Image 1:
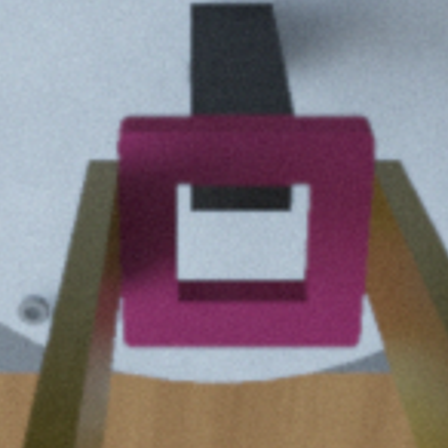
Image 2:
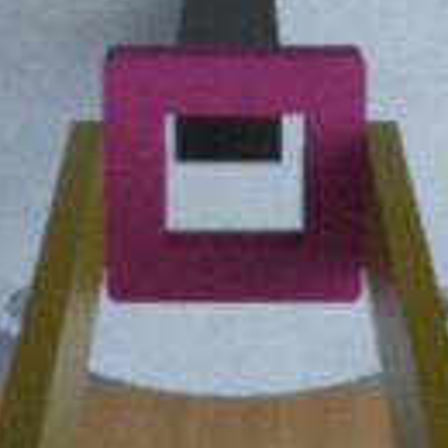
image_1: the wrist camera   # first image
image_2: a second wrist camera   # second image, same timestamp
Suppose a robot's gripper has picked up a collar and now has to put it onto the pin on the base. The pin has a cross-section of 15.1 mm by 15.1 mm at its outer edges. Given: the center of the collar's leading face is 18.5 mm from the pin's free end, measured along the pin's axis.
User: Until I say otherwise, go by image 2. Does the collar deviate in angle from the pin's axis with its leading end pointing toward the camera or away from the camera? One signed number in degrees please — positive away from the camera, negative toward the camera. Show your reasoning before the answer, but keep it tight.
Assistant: Leading end at (234, 165)
10 mm back along its center line: (234, 196)
If it were straight, that would be at (234, 196)
The difference has a component of 0.0 px toward the camera
At about 7.9 px/mm, that's 0.0 / 7.9 = 0.0 mm
Its back end leans asin(0.0 / 10) = 0° that way
Answer: 0

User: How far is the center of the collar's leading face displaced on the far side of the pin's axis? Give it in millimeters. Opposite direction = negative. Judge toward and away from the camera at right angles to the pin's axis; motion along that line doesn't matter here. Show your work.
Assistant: Image 2: leading end at (234, 165), pin at (228, 112)
Image 1: leading end at (242, 224), pin at (242, 166)
Let g be the gap along the axis, d the offset away from image 2's camera, and s the offset to the right in image 2
s ≈ 0.8 mm
In image 2 it looks 6.6 mm out along the axis: 0.33 g + 0.94 d - 0.01 s = 6.6
In image 1 it looks 7.6 mm out along the axis: 0.44 g - 0.89 d - 0.1 s = 7.6
Solving: g = 18.5 mm, d = 0.5 mm
Answer: +0.5
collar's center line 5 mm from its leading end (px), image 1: (243, 243)
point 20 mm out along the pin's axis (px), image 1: (249, 233)
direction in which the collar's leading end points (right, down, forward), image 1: [0.00, -0.45, 0.89]
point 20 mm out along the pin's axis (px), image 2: (227, 166)
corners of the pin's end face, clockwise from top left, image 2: (173, 60), (282, 60), (282, 163), (174, 163)
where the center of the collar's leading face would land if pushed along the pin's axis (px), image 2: (234, 116)
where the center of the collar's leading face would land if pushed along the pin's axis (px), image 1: (236, 163)
